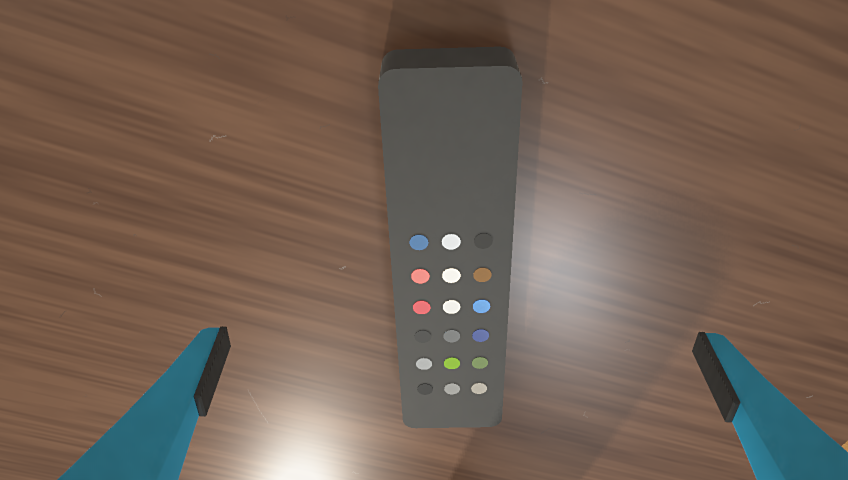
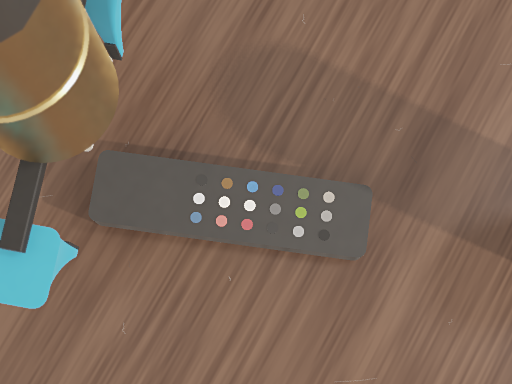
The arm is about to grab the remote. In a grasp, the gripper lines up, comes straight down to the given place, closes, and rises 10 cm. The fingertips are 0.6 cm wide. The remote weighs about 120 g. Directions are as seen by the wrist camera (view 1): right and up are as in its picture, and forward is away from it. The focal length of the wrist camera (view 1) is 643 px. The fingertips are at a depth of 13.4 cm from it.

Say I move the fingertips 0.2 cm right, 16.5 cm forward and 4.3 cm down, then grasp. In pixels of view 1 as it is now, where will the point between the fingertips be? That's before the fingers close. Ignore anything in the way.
(446, 375)

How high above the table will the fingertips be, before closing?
0.6 cm

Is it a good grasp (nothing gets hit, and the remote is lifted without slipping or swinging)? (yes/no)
yes
